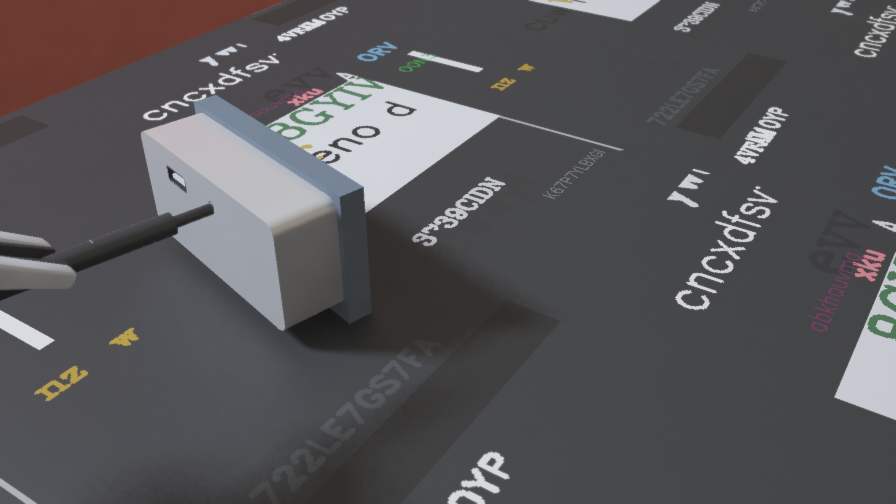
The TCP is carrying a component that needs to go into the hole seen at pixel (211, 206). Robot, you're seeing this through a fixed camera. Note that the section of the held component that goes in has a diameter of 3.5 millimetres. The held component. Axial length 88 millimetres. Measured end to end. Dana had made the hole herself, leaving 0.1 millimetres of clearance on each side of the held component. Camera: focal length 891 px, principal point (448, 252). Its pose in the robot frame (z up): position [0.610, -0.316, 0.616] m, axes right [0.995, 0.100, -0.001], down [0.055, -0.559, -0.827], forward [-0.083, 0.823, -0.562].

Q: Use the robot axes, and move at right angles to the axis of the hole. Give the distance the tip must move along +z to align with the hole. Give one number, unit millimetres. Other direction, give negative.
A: -23
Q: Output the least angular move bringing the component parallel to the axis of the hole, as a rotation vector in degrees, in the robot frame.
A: [1, -1, 0]
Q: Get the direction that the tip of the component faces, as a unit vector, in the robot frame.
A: [0.68, 0.73, -0.02]
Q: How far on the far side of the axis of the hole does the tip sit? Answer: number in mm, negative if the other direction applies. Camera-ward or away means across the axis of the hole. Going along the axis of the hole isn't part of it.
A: -44
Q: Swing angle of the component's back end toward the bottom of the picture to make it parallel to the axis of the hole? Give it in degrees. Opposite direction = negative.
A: +1
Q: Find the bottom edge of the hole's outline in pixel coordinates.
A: (213, 211)
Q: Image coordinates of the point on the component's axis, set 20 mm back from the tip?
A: (146, 233)
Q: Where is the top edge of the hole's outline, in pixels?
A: (209, 200)
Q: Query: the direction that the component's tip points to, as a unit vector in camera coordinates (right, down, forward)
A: [0.75, -0.36, 0.56]
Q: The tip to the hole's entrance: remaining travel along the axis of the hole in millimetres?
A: 17 mm
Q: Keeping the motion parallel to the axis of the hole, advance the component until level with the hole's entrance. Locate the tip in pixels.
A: (262, 189)
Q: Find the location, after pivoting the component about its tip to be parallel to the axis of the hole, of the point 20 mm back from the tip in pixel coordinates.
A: (146, 234)
